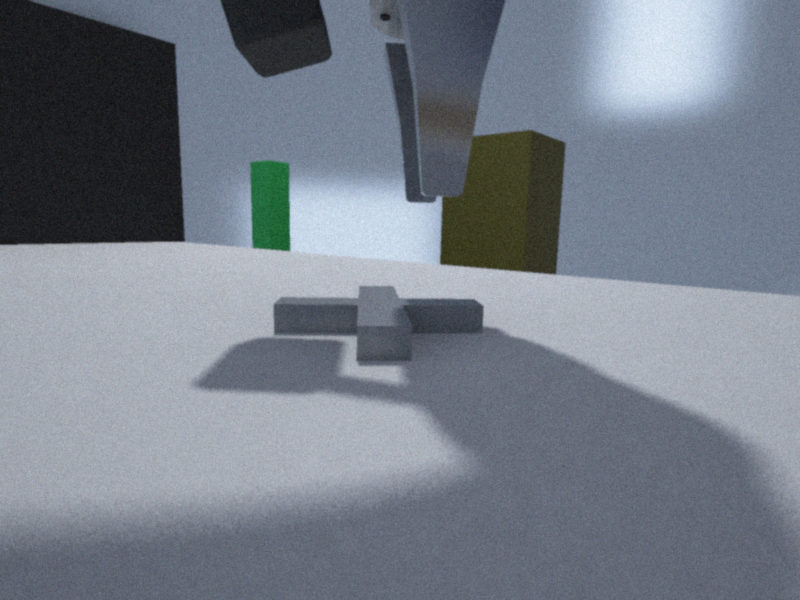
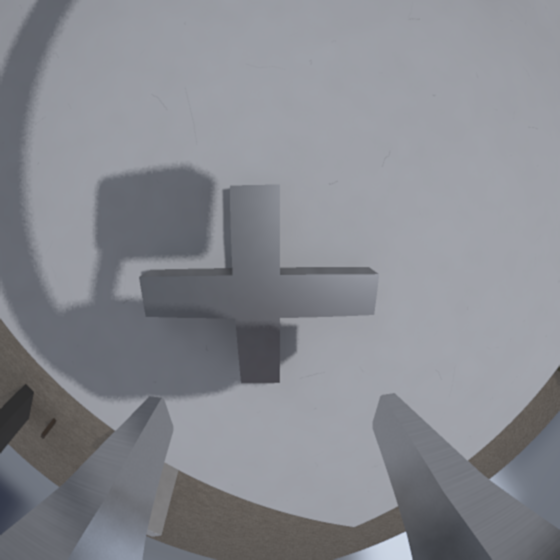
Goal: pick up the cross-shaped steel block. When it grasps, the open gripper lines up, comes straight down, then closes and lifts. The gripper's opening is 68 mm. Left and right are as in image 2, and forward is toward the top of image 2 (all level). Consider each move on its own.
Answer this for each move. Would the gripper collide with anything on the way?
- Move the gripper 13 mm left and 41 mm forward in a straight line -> No.
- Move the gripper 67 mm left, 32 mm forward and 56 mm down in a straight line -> Yes.
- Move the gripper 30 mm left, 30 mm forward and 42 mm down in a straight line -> No.
